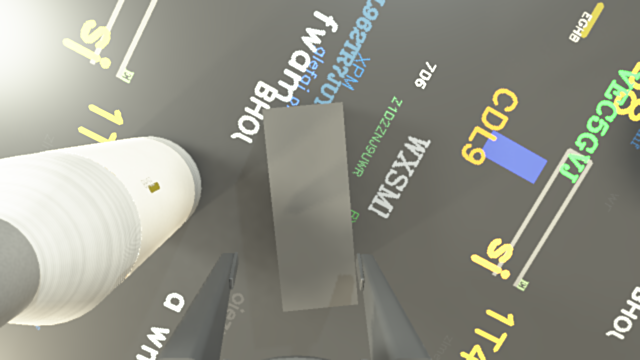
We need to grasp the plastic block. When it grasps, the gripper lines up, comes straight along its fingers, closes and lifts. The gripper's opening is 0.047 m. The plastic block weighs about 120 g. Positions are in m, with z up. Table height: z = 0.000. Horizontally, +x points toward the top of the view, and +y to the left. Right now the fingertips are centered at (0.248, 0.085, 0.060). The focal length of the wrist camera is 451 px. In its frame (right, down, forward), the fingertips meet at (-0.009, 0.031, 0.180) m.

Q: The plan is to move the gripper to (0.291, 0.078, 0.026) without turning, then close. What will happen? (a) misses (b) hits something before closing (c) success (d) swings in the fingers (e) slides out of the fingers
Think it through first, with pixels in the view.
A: Open fingertips: (261, 144) and (363, 146)
Their height above the table: 0.026 m
Way in: clear.
The fingers overlap it by 0.022 m from their tips.
Width at the pads: 0.033 m
Once gripped, the pads press on it head-on.
Weight: about 120 g
Center of mass: (310, 200)
The pads can hold that.
Answer: c

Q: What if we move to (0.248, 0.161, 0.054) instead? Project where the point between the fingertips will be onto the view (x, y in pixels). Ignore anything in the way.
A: (110, 255)

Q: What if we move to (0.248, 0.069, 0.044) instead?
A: (335, 246)

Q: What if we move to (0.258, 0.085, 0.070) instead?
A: (297, 242)

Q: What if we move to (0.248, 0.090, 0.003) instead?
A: (288, 223)

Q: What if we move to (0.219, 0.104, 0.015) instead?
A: (260, 286)

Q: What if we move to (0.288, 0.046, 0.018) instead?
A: (379, 150)

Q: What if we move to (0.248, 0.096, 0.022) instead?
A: (274, 233)

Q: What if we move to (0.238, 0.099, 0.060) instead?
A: (262, 283)
